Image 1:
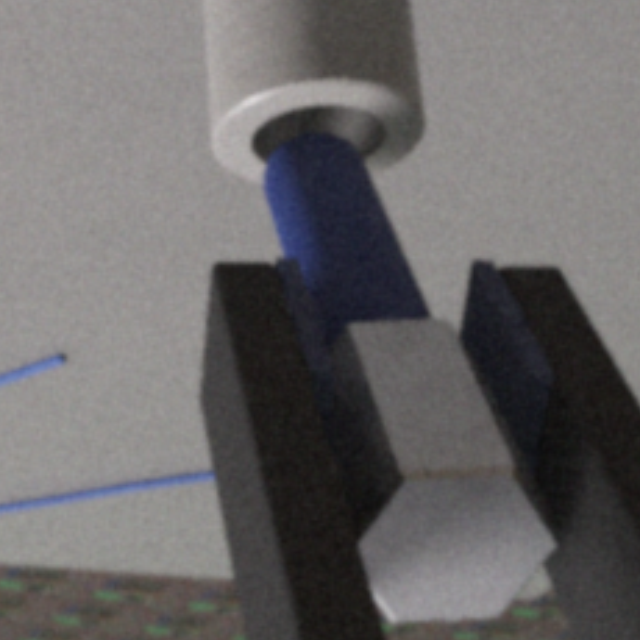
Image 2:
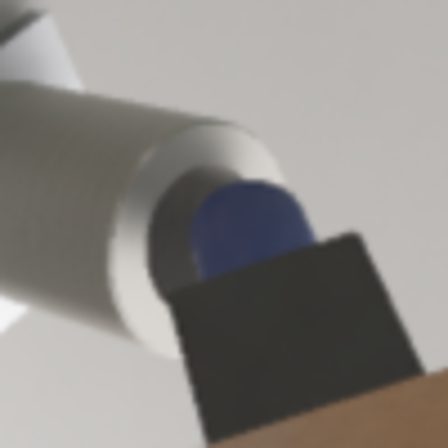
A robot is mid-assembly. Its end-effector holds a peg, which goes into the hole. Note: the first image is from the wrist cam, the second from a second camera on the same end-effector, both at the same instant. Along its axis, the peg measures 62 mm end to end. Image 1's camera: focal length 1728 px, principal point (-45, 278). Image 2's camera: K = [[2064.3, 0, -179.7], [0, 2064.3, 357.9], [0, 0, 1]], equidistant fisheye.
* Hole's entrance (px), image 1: (317, 139)
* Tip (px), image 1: (314, 178)
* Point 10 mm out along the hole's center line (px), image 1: (325, 224)
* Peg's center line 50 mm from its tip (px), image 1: (417, 454)
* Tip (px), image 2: (248, 233)
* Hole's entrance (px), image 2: (204, 240)
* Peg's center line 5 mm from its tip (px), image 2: (258, 259)
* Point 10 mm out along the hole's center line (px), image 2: (281, 261)
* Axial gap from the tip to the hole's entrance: 3.2 mm
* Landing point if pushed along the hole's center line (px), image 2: (225, 227)
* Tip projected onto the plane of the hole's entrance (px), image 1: (312, 151)
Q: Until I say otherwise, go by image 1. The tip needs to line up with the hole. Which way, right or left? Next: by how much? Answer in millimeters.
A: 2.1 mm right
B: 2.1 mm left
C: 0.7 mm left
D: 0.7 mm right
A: D
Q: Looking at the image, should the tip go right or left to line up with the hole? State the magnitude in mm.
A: Right, 0.7 mm
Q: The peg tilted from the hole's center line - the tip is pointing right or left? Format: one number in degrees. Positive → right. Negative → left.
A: -7
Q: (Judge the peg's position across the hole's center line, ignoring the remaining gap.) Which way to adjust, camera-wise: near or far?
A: Near.
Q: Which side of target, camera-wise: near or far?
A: Far.
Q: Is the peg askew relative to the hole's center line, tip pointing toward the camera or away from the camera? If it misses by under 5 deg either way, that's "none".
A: Away
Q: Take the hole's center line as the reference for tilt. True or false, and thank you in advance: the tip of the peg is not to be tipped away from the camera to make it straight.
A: True
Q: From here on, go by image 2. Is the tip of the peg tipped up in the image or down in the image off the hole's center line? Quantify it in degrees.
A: Up, 23 deg
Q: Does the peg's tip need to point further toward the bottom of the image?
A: Yes
